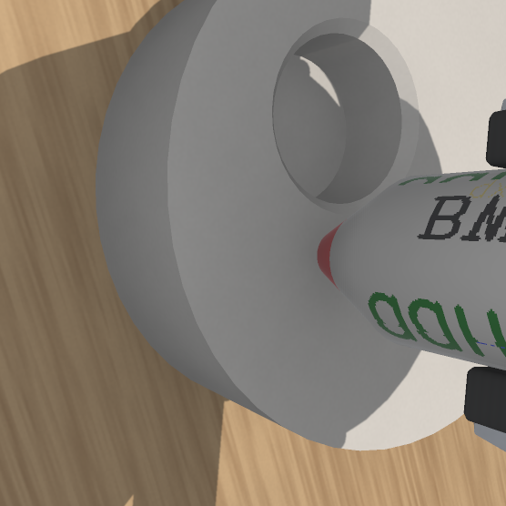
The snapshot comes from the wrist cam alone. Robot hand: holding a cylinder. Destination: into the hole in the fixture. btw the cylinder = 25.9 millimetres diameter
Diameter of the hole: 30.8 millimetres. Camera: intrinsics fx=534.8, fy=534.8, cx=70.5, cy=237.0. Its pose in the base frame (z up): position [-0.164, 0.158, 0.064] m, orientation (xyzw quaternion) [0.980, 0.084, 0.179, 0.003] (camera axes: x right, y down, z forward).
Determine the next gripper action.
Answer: Shift the cylinder 24.2 mm toward the top of the picture and 4.8 mm away from the viewer. Then slide it straight in.
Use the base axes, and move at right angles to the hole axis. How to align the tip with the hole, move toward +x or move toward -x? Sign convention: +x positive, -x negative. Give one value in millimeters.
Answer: -1.3
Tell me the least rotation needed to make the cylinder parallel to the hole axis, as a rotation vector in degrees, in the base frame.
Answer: [0, 0, 0]
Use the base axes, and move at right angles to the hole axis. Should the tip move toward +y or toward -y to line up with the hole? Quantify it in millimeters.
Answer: +y, 24.6 mm
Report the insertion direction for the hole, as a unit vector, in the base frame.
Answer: [0.00, 0.00, -1.00]
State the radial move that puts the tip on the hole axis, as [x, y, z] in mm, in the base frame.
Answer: [-1.3, 24.6, 0.0]
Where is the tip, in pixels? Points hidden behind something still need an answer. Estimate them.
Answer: x=335, y=254
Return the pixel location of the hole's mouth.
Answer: x=350, y=117
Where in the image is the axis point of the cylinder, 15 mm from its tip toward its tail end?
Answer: x=415, y=261
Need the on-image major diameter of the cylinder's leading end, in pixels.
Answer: 47 px
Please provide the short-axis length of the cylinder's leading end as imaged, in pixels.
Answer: 36 px
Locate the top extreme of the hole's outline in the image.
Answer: x=347, y=29
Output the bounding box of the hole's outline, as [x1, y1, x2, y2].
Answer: [281, 29, 411, 203]
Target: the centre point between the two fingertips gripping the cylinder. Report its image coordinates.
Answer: x=505, y=268
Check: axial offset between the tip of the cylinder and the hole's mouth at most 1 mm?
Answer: yes
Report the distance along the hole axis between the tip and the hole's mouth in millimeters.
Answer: 0.1 mm
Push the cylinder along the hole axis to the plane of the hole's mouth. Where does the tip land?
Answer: x=334, y=254
